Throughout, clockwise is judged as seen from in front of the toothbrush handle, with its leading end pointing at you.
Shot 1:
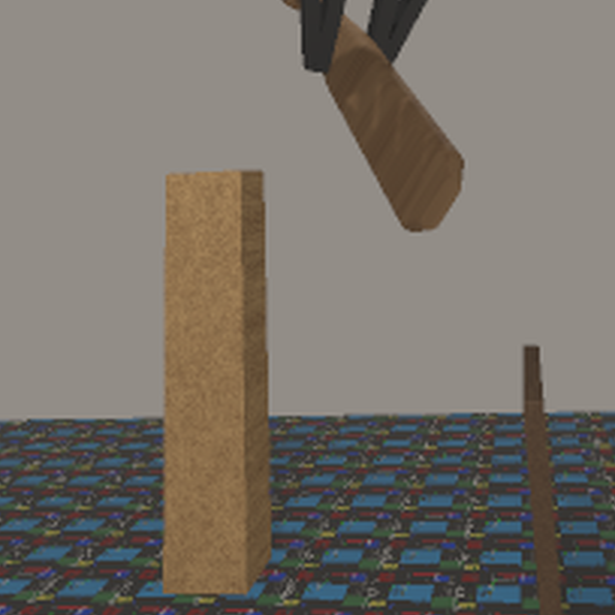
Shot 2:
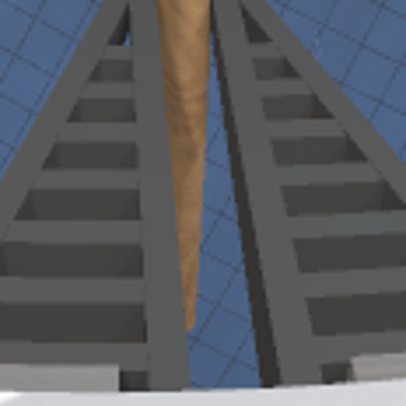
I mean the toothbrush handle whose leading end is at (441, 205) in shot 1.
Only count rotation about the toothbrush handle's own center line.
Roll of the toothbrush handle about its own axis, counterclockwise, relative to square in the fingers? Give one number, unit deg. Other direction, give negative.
-18.7

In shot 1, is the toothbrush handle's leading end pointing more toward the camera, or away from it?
Toward
